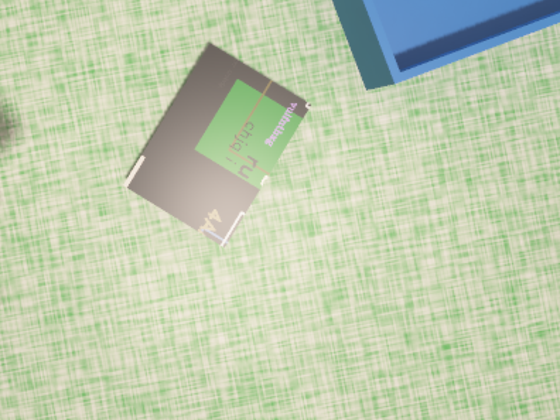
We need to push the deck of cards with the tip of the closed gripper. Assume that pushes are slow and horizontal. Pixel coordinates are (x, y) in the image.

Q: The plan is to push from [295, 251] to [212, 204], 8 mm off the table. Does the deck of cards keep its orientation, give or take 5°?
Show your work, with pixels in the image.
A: In the image, it goes mostly left.
The center of mass is at [217, 144].
The push's line passes below the center of mass.
Pushing left, below the center of mass, turns it clockwise.
Answer: No.
